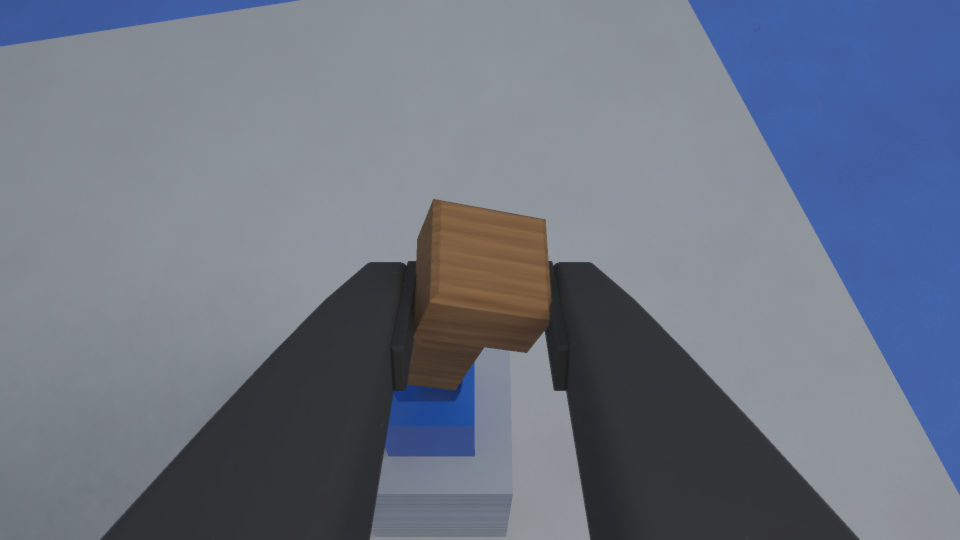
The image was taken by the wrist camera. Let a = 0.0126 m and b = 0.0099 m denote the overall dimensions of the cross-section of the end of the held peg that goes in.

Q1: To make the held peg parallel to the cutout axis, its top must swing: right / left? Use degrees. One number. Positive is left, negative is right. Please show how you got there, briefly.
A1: Leading end at (428, 369)
30 mm back along its center line: (475, 287)
If it were straight, that would be at (416, 291)
The difference has a component of 59.2 px right
At about 6.64 px/mm, that's 59.2 / 6.64 = 8.9 mm
Its top leans asin(8.9 / 30) = 17° that way, so its leading end points left
=> 17
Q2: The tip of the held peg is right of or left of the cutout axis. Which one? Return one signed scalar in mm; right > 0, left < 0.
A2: 0.5
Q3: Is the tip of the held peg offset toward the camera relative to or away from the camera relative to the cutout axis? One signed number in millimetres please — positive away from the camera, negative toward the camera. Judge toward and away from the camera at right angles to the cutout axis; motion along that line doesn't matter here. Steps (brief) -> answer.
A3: Leading end at (428, 369), cutout at (427, 380)
Gap along the axis ≈ 14.4 mm
Pushed straight in, it lands at (432, 396)
Its miss has a component of 17.0 px toward the camera
Scale that way ≈ 4.65 px/mm
Offset = 17.0 / 4.65 = 3.7 mm
=> -3.7
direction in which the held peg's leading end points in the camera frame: [-0.29, 0.52, 0.80]
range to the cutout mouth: 15.2 cm
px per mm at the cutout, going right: 4.9
